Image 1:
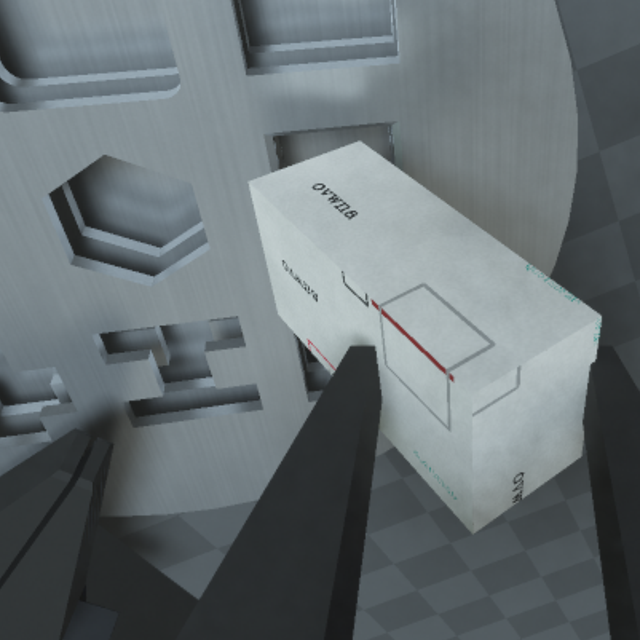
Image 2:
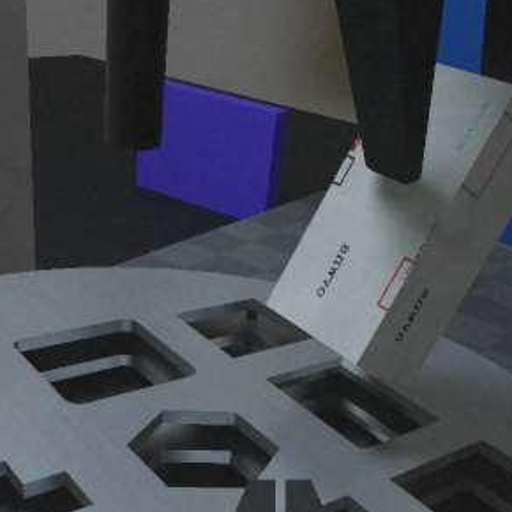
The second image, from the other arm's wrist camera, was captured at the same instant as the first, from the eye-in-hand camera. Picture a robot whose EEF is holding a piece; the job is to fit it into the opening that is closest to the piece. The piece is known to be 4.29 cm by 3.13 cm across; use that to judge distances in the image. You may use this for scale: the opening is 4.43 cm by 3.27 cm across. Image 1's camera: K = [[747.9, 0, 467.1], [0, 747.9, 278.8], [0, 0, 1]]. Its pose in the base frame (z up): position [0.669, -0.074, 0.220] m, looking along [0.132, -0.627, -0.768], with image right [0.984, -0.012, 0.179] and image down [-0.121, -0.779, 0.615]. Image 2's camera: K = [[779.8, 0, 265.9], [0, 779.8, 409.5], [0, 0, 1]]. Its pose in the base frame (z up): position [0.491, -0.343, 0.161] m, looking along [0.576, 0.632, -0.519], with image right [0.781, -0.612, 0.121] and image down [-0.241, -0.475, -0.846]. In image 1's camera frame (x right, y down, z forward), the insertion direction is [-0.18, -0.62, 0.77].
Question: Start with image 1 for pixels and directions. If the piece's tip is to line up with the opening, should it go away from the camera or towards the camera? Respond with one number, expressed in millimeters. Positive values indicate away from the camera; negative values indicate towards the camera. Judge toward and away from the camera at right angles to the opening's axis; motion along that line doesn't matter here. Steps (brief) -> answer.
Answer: Image 1: tip at (317, 230), opening at (342, 202)
Image 2: tip at (336, 345), opening at (351, 398)
Let g be the gap along the axis, d the offset away from image 1's camera, and s the offset to the right in image 1
s ≈ -7.3 mm
In image 1 it looks 6.9 mm out along the axis: 0.54 g + 0.84 d + 0.03 s = 6.9
In image 2 it looks 15.8 mm out along the axis: 0.87 g - 0.34 d + 0.35 s = 15.8
Solving: g = 19.5 mm, d = -4.1 mm
So: 4.1
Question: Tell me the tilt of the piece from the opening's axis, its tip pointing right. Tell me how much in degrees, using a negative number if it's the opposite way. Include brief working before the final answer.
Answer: Tip at (317, 230)
50 mm back along its center line: (427, 331)
If it were straight, that would be at (323, 361)
The difference has a component of 106.8 px right
At about 4.55 px/mm, that's 106.8 / 4.55 = 23.5 mm
Its tail end leans asin(23.5 / 50) = 28° that way, so its tip points left
So: -28
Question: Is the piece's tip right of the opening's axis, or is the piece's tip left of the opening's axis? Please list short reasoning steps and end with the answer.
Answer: Tip at (317, 230), opening at (342, 202)
Gap along the axis ≈ 19.5 mm
Pushed straight in, it lands at (316, 191)
Its miss has a component of 25.8 px left
Scale that way ≈ 3.51 px/mm
Offset = 25.8 / 3.51 = 7.4 mm
So: left
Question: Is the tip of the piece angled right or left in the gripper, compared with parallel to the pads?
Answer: left
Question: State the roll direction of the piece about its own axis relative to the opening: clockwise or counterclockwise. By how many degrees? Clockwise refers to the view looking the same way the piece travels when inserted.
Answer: 0 degrees
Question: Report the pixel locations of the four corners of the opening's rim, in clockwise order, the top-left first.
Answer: (272, 139), (392, 128), (403, 256), (297, 268)
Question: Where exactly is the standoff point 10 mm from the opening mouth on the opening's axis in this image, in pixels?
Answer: (344, 221)
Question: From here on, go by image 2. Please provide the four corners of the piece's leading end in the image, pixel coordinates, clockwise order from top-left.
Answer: (265, 304), (321, 330), (409, 387), (355, 364)
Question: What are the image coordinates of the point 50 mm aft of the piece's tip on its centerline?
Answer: (418, 204)
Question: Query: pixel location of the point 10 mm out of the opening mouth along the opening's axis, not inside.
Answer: (356, 372)
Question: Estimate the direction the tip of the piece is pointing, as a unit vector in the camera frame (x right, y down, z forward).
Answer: [-0.48, 0.85, 0.20]
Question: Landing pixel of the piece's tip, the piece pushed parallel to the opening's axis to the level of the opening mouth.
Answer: (327, 397)
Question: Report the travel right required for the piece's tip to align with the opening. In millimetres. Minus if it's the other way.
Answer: 8.0
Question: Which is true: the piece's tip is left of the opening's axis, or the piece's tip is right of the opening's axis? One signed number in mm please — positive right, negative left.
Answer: -8.0
